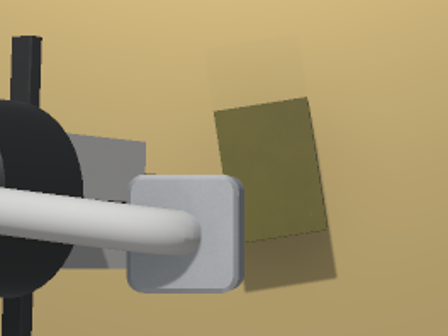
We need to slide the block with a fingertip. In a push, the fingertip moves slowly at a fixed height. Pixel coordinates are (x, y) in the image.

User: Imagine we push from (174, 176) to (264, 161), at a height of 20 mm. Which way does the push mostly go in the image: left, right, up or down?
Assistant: right

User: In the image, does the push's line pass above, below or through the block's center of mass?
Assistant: Above it

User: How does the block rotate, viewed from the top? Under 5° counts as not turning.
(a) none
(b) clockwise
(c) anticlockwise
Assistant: b
